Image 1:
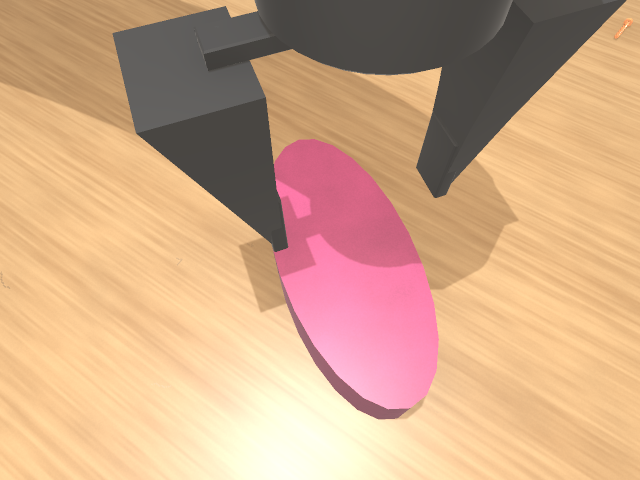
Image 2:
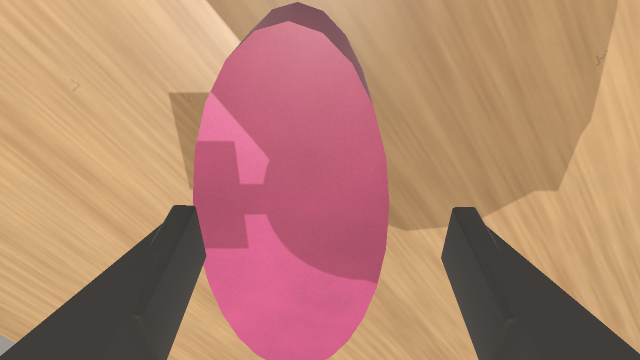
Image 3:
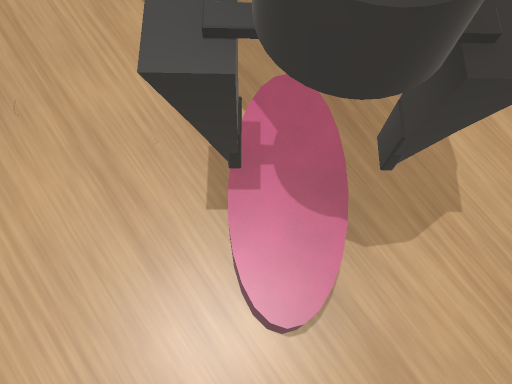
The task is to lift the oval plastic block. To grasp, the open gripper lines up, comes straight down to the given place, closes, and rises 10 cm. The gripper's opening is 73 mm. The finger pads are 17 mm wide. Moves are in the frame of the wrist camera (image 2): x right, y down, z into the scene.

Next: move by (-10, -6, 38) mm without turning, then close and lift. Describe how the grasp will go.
It's held firmly, and lifts cleanly.
